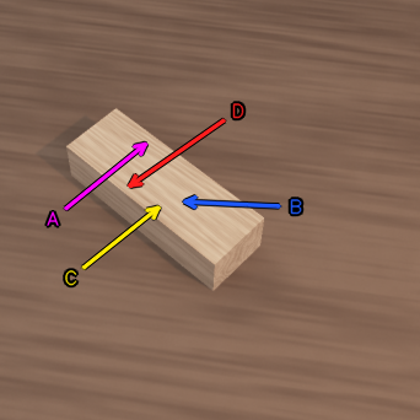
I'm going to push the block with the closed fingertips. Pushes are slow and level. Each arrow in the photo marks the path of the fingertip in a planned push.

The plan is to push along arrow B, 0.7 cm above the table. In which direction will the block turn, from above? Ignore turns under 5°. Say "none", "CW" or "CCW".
CW
